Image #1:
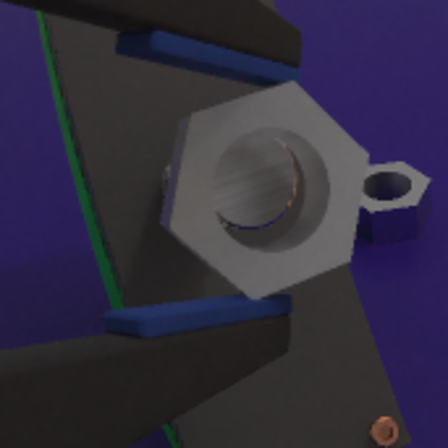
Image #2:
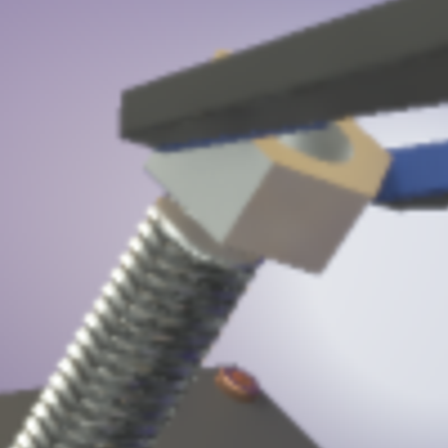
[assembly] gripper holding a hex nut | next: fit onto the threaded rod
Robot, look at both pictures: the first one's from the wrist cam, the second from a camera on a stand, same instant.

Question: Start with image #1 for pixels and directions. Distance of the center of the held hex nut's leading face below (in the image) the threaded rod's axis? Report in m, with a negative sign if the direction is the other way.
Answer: 0.002
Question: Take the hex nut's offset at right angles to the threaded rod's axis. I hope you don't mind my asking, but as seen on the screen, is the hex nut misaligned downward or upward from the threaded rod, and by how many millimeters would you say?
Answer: Downward, 2 mm
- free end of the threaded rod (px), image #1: [250, 178]
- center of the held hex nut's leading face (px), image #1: [252, 189]
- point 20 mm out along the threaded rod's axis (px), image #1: [281, 172]
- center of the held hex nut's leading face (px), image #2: [243, 203]
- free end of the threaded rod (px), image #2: [212, 227]
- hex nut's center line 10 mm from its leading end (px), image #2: [282, 143]
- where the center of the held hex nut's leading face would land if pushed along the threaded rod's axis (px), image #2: [226, 232]
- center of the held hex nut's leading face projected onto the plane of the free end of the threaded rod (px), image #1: [245, 190]
